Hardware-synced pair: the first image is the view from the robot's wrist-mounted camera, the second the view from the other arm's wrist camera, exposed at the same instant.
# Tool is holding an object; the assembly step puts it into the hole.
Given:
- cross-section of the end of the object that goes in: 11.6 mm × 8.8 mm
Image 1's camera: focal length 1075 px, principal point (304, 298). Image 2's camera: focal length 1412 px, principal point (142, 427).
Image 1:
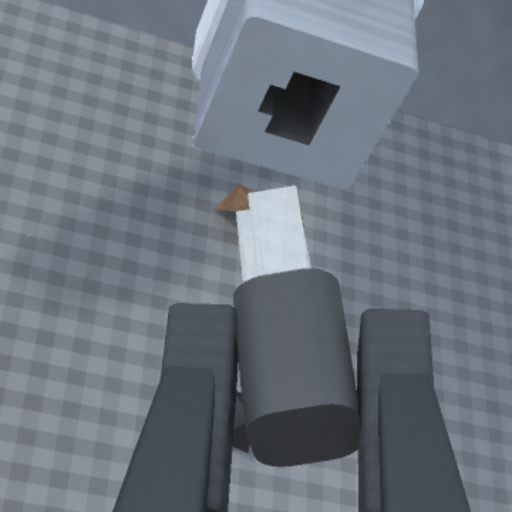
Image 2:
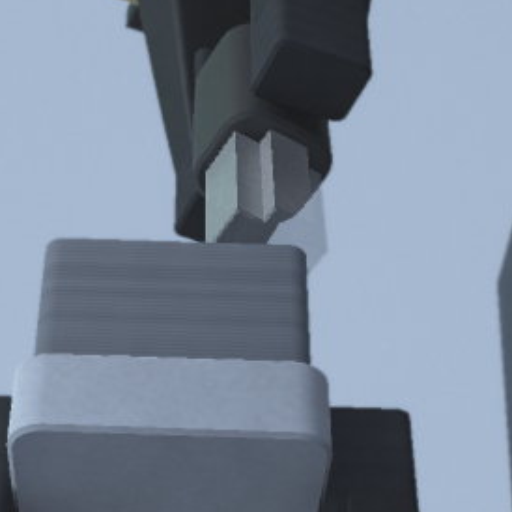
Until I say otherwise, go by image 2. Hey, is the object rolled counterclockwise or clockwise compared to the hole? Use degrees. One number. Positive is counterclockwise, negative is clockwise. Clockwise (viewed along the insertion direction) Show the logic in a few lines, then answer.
Across its leading end, its midline runs from (221, 230) to (311, 272)
Matched to the hole, that would run from (213, 250) to (320, 253)
So it's rolled about 28° counterclockwise
So: 28

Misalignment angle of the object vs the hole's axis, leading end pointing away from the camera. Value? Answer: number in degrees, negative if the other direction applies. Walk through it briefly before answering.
Leading end at (266, 251)
30 mm back along its center line: (259, 101)
If it were straight, that would be at (263, 74)
The difference has a component of 26.1 px farther from the camera
At about 6.45 px/mm, that's 26.1 / 6.45 = 4.0 mm
Its back end leans asin(4.0 / 30) = 8° that way, so its leading end points closer to the camera
So: -8

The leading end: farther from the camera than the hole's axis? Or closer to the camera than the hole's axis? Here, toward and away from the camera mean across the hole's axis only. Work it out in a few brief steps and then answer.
Image 2: leading end at (266, 251), hole at (173, 323)
Image 1: leading end at (277, 215), hole at (301, 109)
Let g be the gap along the axis, d the offset away from image 2's camera, and s the offset to the right in image 2
s ≈ 9.9 mm
In image 2 it looks 8.2 mm out along the axis: 0.75 g - 0.66 d + 0.03 s = 8.2
In image 1 it looks -2.9 mm across the axis (right is positive): 0.93 d - 0.38 s = -2.9
Solving: g = 11.4 mm, d = 0.9 mm
So: Farther

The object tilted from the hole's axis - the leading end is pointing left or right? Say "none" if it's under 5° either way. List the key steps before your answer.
Leading end at (266, 251)
30 mm back along its center line: (259, 101)
If it were straight, that would be at (263, 74)
The difference has a component of 3.4 px left
At about 8.14 px/mm, that's 3.4 / 8.14 = 0.4 mm
Its back end leans asin(0.4 / 30) = 1° that way, so its leading end points right
So: none

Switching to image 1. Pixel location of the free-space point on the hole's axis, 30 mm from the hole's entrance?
(296, 275)

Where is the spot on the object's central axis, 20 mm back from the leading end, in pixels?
(292, 333)

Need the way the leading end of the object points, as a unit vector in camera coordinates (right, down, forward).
[-0.11, -0.80, 0.59]

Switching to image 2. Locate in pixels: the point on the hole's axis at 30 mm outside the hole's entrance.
(179, 130)

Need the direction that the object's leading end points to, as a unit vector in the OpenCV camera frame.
[-0.03, 0.71, -0.70]

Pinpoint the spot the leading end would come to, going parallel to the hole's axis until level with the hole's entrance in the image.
(268, 329)

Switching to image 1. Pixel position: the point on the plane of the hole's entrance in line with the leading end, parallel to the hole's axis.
(280, 158)
